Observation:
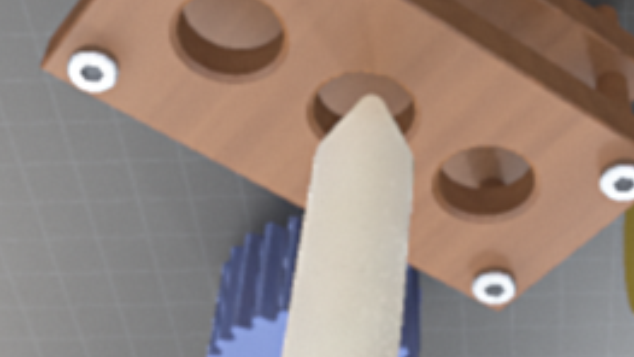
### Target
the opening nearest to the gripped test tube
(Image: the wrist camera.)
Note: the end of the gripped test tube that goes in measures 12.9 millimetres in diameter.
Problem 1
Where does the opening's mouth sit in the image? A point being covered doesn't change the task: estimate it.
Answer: x=363, y=115
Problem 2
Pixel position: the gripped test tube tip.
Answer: x=372, y=104
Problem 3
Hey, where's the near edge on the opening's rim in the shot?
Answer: x=366, y=75
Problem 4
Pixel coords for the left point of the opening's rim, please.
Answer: x=312, y=111
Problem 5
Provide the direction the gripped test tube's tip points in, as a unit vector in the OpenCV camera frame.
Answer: [0.05, -0.66, 0.75]
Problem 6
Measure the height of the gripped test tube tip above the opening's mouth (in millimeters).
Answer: 1 mm
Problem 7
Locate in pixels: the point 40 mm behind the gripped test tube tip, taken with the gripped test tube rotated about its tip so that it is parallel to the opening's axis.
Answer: x=356, y=335
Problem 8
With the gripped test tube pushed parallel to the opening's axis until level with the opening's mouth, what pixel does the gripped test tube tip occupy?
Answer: x=372, y=98
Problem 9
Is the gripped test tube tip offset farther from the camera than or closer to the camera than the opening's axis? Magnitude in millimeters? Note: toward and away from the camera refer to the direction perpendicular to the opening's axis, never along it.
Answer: Closer, 3 mm
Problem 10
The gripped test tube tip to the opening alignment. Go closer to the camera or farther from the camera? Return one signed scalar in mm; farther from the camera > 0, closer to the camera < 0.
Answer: 3
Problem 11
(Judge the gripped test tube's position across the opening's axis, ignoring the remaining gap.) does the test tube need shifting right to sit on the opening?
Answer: no
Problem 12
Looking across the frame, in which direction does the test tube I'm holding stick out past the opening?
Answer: To the right.
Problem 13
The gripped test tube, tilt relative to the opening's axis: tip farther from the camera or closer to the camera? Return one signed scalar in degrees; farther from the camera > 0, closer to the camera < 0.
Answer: 0
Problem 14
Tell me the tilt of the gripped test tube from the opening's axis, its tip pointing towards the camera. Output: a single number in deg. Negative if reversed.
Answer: 0
